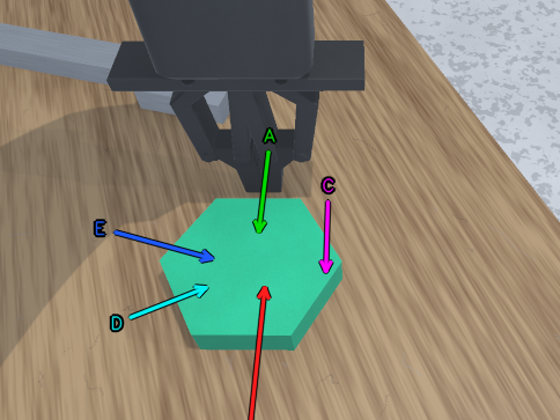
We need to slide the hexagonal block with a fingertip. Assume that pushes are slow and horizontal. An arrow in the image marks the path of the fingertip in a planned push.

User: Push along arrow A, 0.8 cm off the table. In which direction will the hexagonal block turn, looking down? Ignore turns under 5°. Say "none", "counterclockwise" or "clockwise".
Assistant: none

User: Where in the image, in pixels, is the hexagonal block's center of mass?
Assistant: (253, 270)

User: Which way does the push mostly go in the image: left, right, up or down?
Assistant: down

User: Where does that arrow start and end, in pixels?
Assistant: From (268, 151) to (258, 231)
